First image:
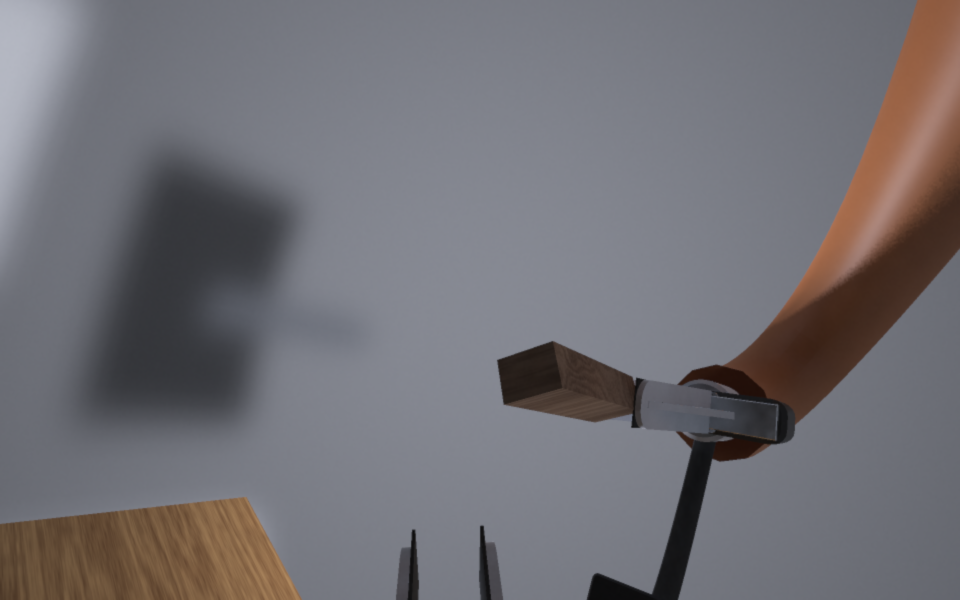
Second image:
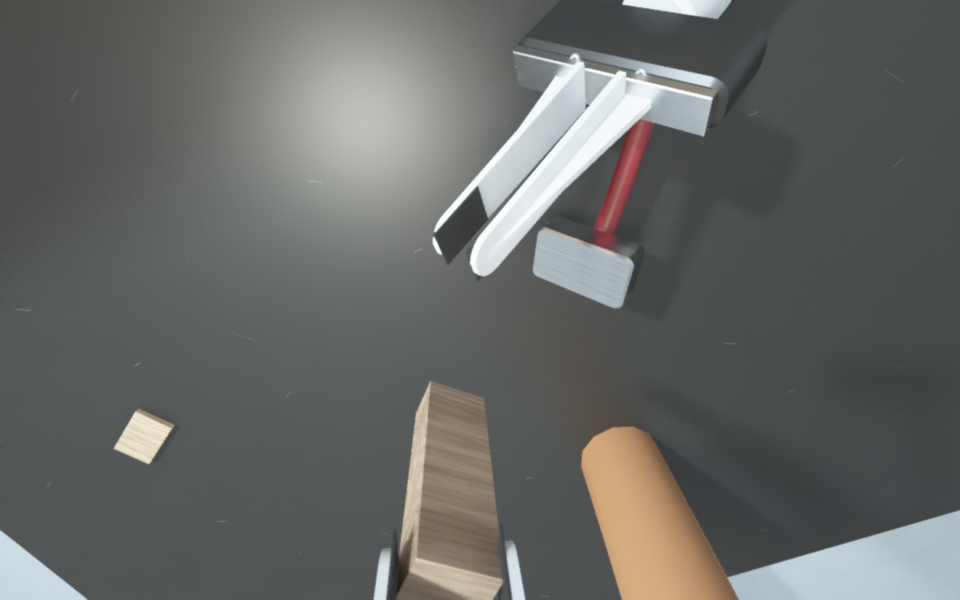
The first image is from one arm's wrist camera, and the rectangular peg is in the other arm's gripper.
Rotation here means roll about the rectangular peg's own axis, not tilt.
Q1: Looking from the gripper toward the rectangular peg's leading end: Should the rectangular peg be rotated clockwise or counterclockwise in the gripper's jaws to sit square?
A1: Counterclockwise
